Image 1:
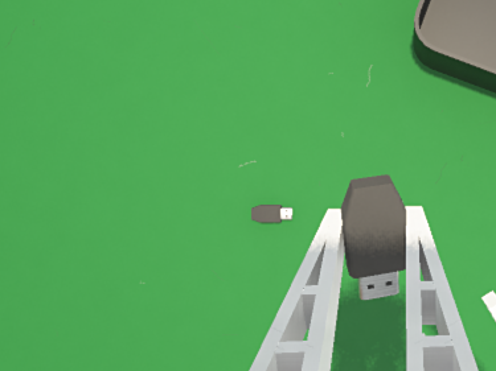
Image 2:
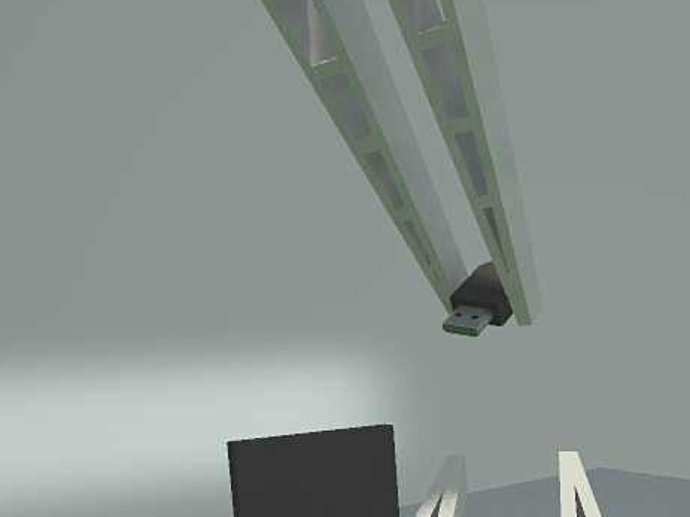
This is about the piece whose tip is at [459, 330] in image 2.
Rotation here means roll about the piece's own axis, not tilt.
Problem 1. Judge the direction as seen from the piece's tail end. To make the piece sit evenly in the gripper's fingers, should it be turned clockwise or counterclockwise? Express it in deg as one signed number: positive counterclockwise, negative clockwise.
-13

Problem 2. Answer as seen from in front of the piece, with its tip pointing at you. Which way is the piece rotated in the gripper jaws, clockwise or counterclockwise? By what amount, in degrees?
13° clockwise

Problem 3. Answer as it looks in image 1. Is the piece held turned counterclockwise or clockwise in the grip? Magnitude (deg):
13° counterclockwise
